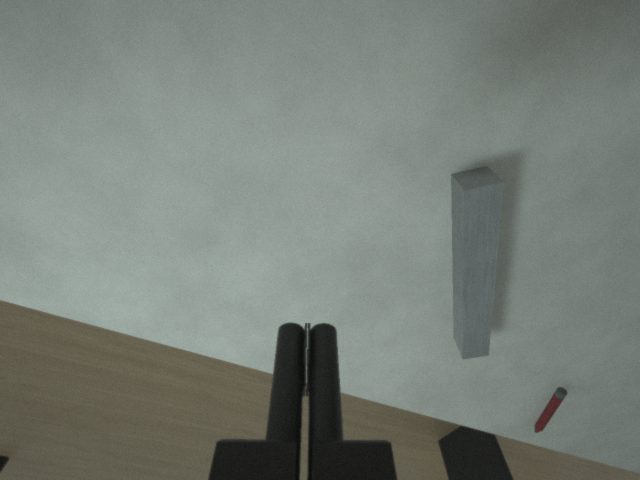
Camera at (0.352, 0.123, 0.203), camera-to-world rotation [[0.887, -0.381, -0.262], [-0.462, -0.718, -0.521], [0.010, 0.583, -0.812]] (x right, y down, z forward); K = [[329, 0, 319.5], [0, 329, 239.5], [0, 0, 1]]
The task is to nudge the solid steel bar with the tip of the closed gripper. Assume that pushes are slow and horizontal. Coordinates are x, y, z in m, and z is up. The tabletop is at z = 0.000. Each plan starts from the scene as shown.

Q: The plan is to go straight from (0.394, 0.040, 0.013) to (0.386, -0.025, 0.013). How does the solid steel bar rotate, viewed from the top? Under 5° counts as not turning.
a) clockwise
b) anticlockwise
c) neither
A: c

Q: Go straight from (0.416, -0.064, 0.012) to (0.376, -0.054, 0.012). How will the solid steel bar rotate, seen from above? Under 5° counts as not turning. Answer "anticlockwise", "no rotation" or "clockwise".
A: anticlockwise

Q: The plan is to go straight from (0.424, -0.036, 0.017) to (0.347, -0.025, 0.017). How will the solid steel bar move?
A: It slides, and turns counterclockwise by about 35° (seen from above).

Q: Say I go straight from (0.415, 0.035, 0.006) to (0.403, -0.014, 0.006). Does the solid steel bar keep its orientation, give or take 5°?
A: Yes

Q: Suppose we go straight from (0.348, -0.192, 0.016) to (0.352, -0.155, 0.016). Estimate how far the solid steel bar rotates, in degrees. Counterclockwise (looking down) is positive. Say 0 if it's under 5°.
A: 0

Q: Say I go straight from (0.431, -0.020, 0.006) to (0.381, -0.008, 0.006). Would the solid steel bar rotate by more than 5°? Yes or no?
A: Yes

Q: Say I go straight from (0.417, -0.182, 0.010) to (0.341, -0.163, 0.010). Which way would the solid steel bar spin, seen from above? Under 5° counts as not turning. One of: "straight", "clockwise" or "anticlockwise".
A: clockwise

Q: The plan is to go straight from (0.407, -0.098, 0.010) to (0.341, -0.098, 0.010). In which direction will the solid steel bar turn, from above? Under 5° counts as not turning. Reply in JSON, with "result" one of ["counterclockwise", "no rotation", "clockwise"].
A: {"result": "clockwise"}

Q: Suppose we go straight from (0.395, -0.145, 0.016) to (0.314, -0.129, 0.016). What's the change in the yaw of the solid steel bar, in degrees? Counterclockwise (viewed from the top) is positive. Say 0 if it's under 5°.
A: -40

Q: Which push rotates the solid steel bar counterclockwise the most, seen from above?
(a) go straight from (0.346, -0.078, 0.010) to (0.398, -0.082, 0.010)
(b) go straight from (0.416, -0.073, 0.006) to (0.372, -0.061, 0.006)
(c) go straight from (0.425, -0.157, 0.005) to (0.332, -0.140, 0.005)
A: (b)
